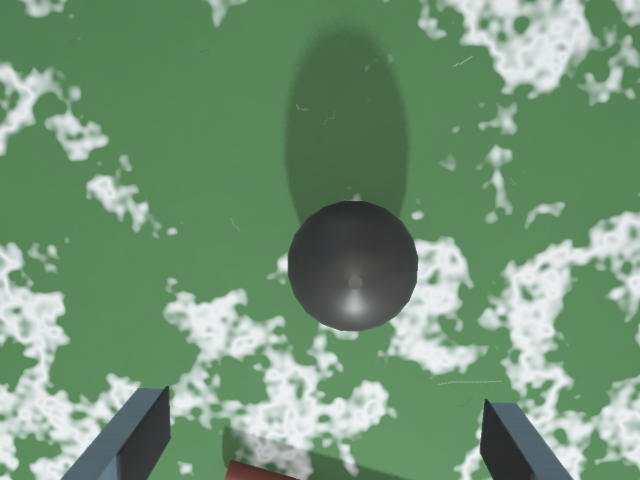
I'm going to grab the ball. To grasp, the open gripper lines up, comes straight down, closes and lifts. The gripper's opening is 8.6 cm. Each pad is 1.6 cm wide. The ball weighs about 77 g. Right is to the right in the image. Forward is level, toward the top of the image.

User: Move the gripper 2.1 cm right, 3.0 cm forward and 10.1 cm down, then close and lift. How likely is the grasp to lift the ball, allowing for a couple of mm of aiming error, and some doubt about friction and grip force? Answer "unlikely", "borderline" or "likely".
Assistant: likely
